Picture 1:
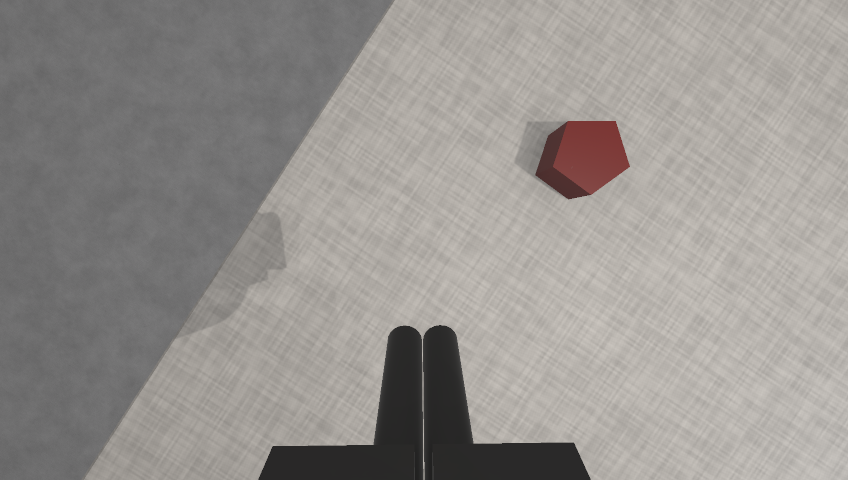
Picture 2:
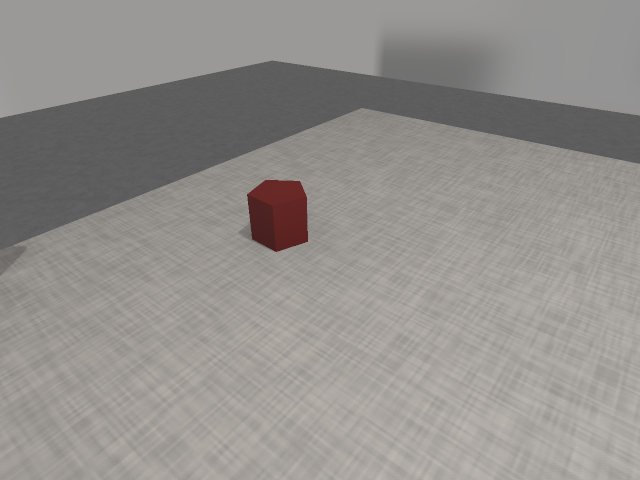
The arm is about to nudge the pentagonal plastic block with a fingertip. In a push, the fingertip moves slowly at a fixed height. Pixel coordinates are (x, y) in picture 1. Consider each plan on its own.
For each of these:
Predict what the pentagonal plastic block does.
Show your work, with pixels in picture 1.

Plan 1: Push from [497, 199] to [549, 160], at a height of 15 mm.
Center of mass: [579, 159]
Looking along the push, its line passes 10 mm left of the center of mass.
Pushing on the left turns it clockwise.
Answer: It slides, and turns clockwise by about 15° (seen from above).

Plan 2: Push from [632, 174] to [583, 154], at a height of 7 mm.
Center of mass: [579, 159]
Looking along the push, its line passes 7 mm right of the center of mass.
Pushing on the right turns it counterclockwise.
Answer: It slides, and turns counterclockwise by about 10° (seen from above).

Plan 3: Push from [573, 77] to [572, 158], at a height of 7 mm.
Center of mass: [579, 159]
The line of the push goes through the center of mass.
That leaves almost no lever to turn it.
Answer: It slides along with almost no turn.
